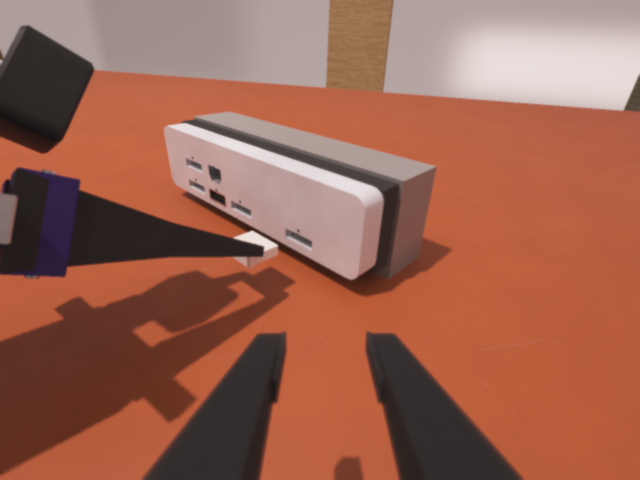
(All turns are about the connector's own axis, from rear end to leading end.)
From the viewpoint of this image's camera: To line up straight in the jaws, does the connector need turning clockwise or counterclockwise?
counterclockwise
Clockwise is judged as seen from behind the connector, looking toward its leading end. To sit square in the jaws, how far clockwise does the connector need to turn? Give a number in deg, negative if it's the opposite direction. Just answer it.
-20.6
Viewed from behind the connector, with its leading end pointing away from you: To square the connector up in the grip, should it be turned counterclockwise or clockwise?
counterclockwise
